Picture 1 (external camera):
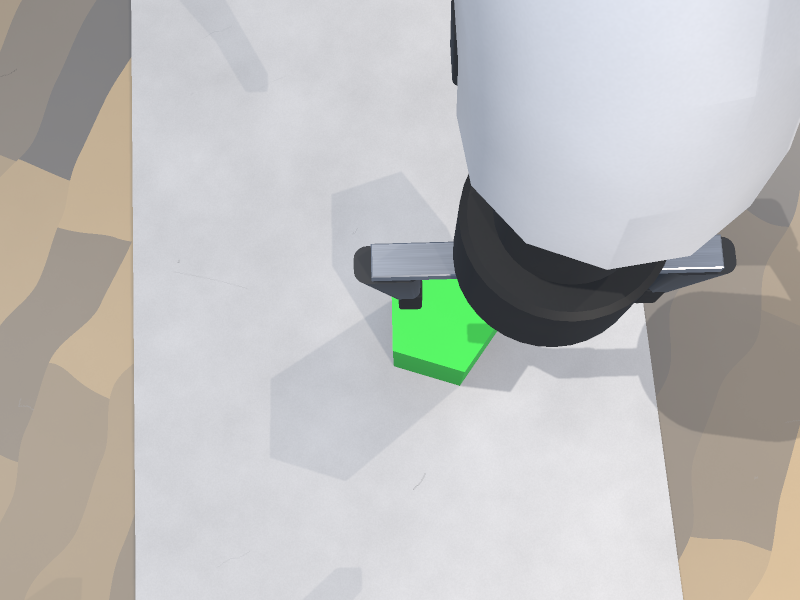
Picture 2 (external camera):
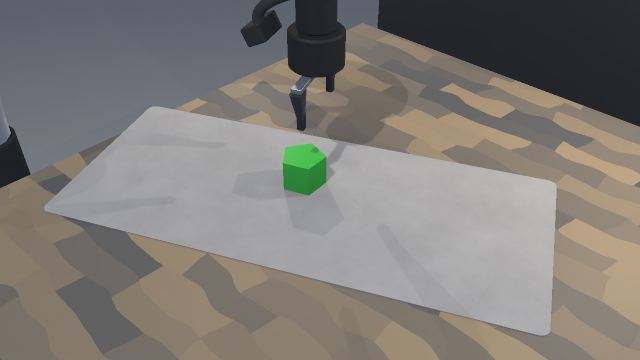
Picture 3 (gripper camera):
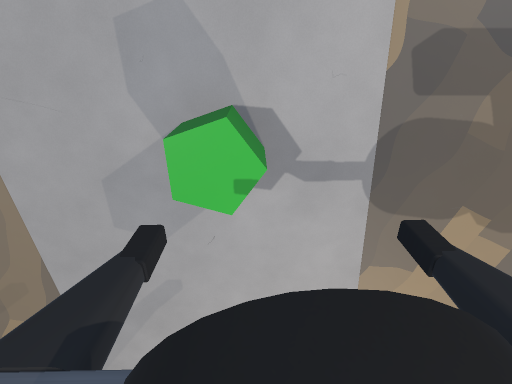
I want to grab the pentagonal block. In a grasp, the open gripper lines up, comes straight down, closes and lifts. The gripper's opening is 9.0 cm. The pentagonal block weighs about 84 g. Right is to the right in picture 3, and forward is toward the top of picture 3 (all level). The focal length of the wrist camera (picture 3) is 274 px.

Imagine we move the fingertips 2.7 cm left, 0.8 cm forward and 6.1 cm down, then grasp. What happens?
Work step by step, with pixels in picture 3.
Open fingertips: (147, 161) and (303, 158)
Their height above the table: 3.4 cm
Way in: clear.
The fingers overlap it by 0.8 cm from their tips.
Width at the pads: 5.4 cm
Once gripped, the pads press on it about 5° from head-on.
Weight: about 84 g
Center of mass: (217, 158), 0.3 cm horizontally from the middle of where it's gripped
The pads can hold that.
Answer: It's held firmly, and lifts cleanly.
